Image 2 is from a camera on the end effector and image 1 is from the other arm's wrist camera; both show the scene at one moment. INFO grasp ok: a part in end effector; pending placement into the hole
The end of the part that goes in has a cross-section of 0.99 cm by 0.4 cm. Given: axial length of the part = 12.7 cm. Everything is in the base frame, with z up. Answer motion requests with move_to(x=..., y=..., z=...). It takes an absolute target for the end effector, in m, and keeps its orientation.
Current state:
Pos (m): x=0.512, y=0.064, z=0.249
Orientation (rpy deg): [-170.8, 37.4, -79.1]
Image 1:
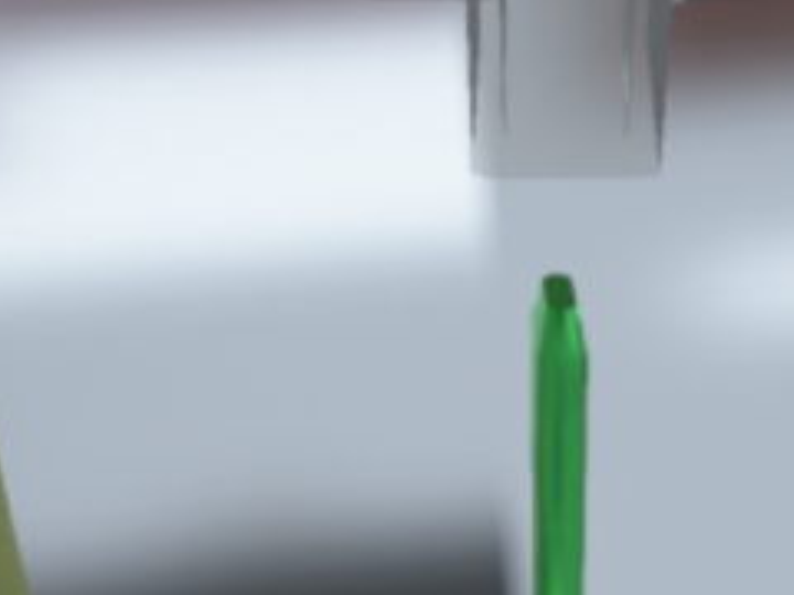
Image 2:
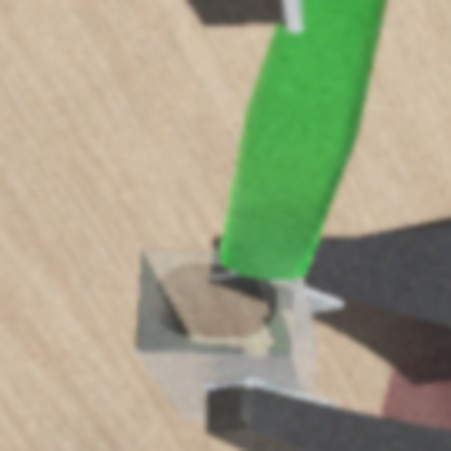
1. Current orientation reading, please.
[-170.8, 37.4, -79.1]

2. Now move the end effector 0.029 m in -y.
move_to(x=0.512, y=0.035, z=0.249)
